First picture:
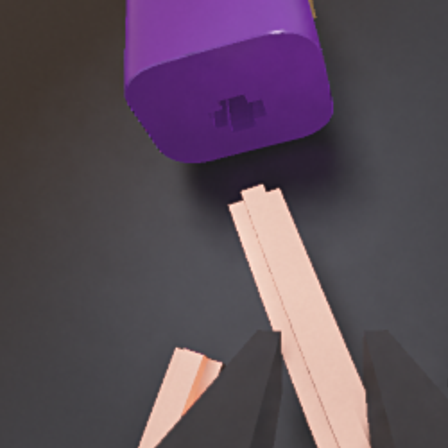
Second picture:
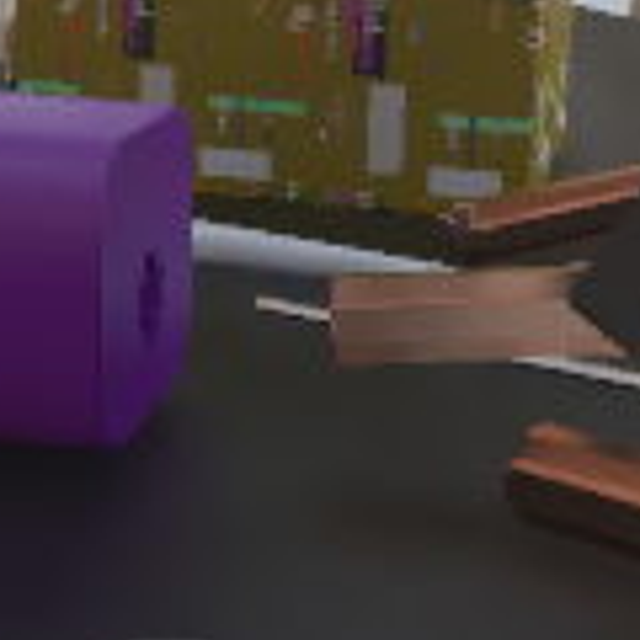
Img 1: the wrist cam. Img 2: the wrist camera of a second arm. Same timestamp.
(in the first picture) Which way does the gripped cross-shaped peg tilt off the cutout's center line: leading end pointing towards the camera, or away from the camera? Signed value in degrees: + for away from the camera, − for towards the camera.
6

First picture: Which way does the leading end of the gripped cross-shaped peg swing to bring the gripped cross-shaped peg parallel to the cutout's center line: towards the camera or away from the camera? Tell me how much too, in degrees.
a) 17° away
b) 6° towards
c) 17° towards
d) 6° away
b

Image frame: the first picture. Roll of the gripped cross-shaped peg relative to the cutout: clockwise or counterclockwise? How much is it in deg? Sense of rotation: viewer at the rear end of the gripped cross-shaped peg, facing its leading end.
7° clockwise

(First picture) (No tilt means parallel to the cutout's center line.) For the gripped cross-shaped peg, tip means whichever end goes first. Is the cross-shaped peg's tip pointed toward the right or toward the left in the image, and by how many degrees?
Toward the left, 10°

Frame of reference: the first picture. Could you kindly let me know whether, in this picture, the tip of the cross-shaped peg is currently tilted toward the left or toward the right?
The tip is tilted toward the left.

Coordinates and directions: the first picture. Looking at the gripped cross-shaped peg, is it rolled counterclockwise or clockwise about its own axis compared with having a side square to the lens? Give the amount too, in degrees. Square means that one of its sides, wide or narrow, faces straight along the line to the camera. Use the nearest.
4° clockwise

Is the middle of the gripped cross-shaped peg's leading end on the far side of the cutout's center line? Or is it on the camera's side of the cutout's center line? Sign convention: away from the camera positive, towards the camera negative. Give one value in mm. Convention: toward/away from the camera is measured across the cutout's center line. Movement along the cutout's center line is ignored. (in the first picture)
0.9
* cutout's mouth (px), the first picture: (238,114)
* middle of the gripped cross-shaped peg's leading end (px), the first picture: (255,202)
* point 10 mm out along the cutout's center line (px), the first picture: (242,145)
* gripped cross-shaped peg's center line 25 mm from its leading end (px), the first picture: (289,290)
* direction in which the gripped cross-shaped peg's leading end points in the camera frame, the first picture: [-0.35, -0.79, 0.50]
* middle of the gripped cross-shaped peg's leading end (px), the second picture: (331,319)
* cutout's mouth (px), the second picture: (151,299)
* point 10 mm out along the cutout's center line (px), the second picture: (218,305)
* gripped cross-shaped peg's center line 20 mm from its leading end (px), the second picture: (468,314)
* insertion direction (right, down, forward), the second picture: [-0.99, -0.09, 0.08]
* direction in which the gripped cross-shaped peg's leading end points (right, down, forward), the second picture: [-1.00, 0.04, -0.08]
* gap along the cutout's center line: 26.5 mm
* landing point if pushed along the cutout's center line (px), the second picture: (152,304)
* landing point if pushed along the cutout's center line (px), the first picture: (242,115)
